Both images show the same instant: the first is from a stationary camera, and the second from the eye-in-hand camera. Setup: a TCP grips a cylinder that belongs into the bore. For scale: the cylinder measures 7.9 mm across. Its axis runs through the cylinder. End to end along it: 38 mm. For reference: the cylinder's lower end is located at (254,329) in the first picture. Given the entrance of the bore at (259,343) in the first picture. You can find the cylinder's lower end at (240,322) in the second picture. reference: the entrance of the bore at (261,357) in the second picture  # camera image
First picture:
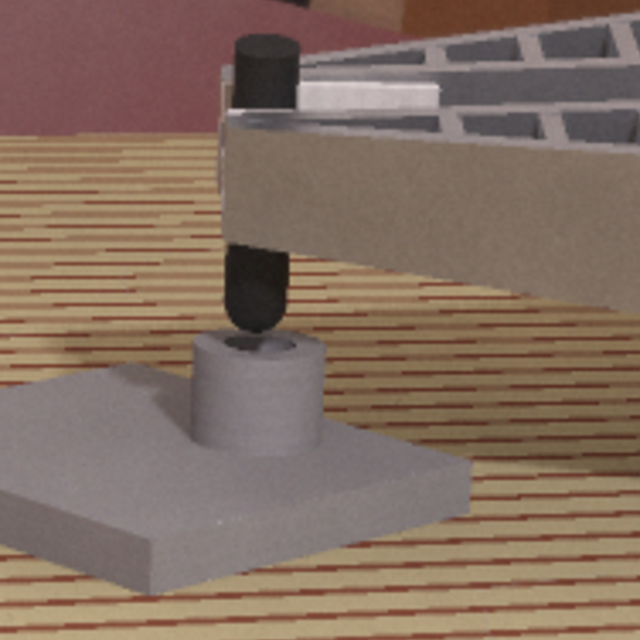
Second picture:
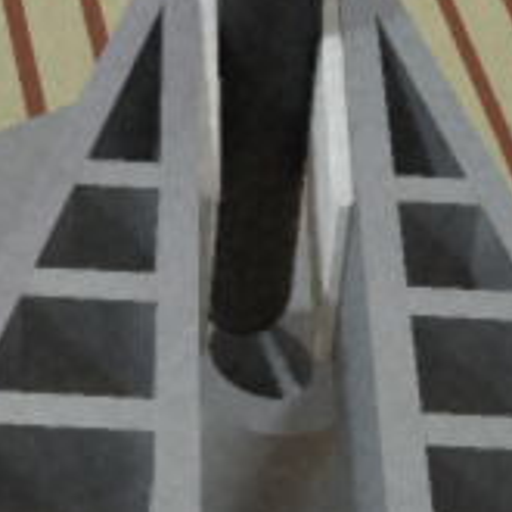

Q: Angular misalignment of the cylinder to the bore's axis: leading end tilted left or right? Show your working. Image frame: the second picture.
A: Leading end at (240,322)
30 mm back along its center line: (268,21)
If it were straight, that would be at (353,38)
The difference has a component of 85.0 px left
At about 13.38 px/mm, that's 85.0 / 13.38 = 6.4 mm
Its top leans asin(6.4 / 30) = 12° that way, so its leading end points right
Answer: Right
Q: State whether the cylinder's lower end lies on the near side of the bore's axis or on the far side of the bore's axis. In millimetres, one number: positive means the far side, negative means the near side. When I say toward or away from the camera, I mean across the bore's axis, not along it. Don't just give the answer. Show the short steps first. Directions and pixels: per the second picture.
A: The second picture: leading end at (240,322), bore at (261,357)
The first picture: leading end at (254,329), bore at (259,343)
Let g be the gap along the axis, d the offset away from the second picture's camera, and s the offset to the right in the second picture
s ≈ -2.7 mm
In the second picture it looks 1.9 mm out along the axis: 0.75 g + 0.67 d + 0.01 s = 1.9
In the first picture it looks -0.7 mm across the axis (right is positive): -0.98 d + 0.21 s = -0.7
Solving: g = 2.4 mm, d = 0.1 mm
Answer: 0.1
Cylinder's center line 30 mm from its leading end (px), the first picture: (264,104)
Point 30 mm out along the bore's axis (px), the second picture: (376,77)
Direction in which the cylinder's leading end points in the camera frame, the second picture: [-0.05, 0.84, 0.53]
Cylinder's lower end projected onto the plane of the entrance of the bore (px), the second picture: (231,342)
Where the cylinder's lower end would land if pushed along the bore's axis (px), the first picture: (253,348)
